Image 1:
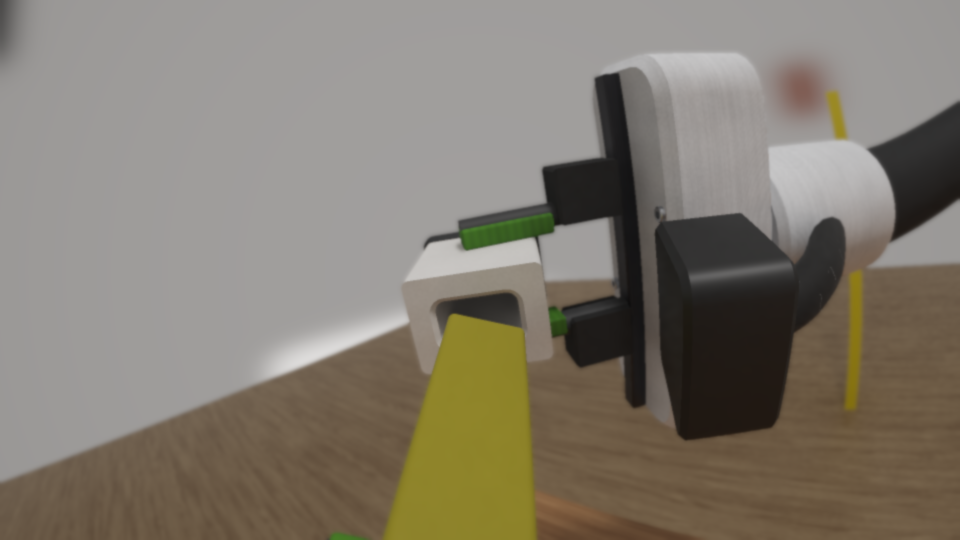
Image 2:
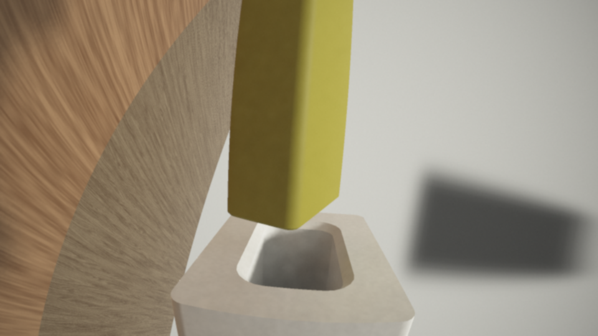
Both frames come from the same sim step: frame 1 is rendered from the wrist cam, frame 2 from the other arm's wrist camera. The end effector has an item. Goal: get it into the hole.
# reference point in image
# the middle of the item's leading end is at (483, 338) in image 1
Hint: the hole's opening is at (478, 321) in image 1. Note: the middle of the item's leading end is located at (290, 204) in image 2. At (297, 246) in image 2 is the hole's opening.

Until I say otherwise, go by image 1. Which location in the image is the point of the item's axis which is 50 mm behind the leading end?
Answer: (466, 481)

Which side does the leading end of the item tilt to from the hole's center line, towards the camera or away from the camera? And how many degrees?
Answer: 0°

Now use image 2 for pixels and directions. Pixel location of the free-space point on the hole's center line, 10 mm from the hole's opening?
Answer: (302, 185)

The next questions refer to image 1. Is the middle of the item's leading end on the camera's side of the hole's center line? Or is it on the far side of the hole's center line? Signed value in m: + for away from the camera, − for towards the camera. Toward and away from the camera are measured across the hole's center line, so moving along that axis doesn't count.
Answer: 0.001

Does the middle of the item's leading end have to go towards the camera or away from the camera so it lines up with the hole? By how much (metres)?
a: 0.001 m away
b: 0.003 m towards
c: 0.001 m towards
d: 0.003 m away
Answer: c

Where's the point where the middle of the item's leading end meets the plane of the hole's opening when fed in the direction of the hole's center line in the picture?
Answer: (485, 326)

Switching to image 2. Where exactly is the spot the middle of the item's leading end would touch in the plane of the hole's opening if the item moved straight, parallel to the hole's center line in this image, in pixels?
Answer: (287, 249)

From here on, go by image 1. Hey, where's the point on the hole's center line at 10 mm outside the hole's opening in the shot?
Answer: (476, 338)

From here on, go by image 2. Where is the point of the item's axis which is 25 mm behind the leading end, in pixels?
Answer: (303, 34)

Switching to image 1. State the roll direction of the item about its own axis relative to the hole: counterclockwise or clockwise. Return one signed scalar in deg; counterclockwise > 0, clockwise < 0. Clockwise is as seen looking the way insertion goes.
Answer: -22

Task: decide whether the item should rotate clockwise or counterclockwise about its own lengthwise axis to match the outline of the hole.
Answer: Counterclockwise

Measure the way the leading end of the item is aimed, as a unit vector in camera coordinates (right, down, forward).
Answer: [0.06, -0.30, 0.95]

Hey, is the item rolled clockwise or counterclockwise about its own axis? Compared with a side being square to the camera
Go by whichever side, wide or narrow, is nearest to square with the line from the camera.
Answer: Clockwise
